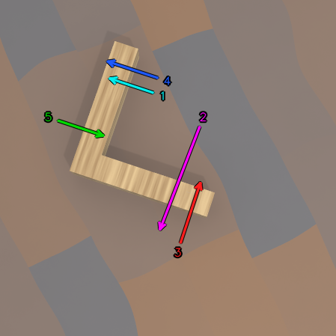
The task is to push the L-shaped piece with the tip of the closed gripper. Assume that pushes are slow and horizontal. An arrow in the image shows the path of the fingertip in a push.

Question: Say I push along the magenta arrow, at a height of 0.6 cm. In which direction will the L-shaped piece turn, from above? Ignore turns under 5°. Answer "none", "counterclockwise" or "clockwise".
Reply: clockwise
